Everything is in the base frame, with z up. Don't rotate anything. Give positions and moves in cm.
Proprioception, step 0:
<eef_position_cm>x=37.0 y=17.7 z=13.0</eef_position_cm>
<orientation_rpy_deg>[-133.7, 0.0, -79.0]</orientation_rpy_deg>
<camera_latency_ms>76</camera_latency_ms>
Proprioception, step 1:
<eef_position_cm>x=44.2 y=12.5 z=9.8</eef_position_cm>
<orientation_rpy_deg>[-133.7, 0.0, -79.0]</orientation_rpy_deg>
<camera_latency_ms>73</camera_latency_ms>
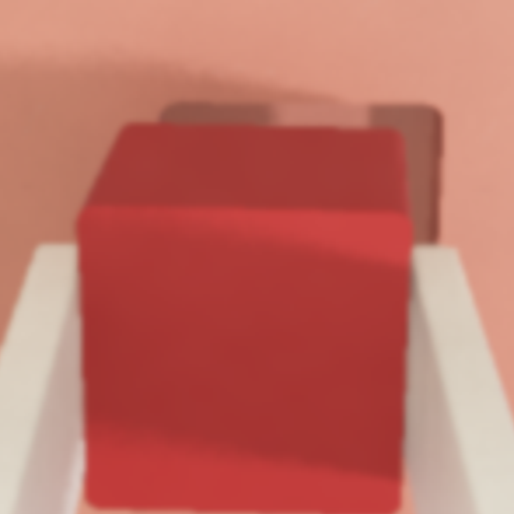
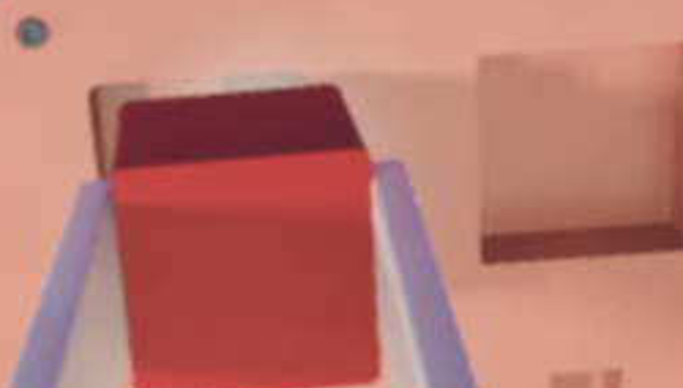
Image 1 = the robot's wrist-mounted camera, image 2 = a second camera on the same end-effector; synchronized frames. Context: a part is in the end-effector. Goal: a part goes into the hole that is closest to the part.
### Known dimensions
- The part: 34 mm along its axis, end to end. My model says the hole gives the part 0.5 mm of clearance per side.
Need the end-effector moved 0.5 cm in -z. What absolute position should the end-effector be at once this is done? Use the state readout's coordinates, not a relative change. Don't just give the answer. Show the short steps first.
Now at x=44.2 y=12.5 z=9.8
Move by x=0.0 y=0.0 z=-0.5
x: 44.2 + 0.0 = 44.2
y: 12.5 + 0.0 = 12.5
z: 9.8 - 0.5 = 9.3
So: x=44.2 y=12.5 z=9.3

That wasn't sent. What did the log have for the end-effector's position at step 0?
x=37.0 y=17.7 z=13.0
